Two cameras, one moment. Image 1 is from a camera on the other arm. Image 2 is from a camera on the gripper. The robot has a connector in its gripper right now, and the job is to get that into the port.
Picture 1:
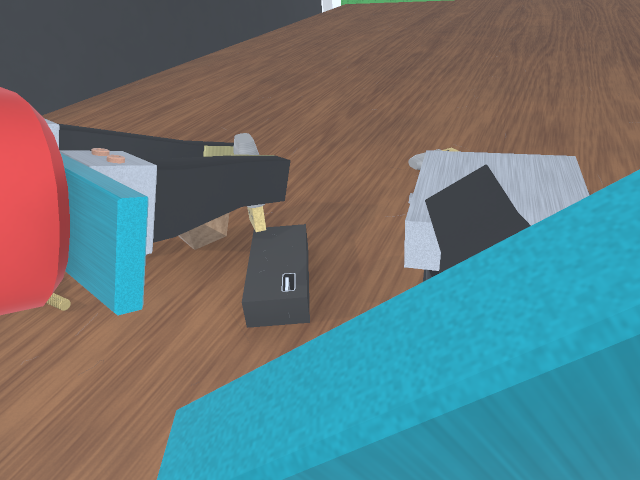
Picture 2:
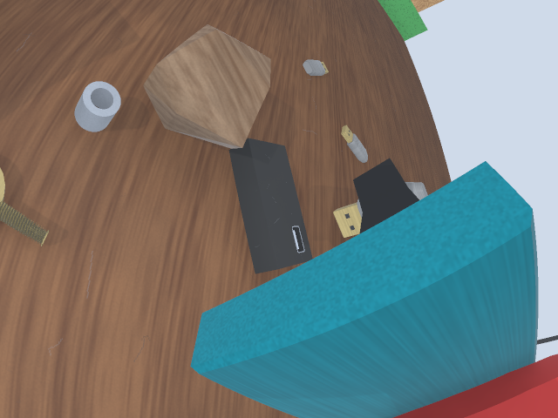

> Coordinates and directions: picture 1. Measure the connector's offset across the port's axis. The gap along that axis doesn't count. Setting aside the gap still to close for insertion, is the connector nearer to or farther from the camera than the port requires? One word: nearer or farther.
farther
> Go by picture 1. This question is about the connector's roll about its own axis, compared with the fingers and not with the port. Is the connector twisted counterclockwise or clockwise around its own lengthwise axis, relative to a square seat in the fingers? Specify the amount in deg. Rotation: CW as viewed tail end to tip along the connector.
Clockwise, 27°
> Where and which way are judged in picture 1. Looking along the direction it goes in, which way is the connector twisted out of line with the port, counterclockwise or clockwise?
It's twisted 18° counterclockwise out of line.
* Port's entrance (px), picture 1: (288, 282)
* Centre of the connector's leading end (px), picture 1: (257, 224)
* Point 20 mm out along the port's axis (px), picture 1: (283, 245)
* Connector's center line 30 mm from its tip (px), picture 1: (247, 158)
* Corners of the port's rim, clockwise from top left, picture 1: (283, 274), (294, 273), (294, 290), (282, 291)
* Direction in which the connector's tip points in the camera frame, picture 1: [0.07, 0.85, 0.53]
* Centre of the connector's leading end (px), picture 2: (340, 223)
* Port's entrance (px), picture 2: (298, 239)
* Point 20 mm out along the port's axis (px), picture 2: (331, 229)
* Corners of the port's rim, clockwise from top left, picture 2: (292, 227), (298, 226), (304, 250), (298, 252)
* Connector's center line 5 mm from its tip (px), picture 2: (350, 220)
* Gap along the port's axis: 30.5 mm
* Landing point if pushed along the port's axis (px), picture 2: (285, 239)
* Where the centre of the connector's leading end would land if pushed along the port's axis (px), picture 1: (267, 282)
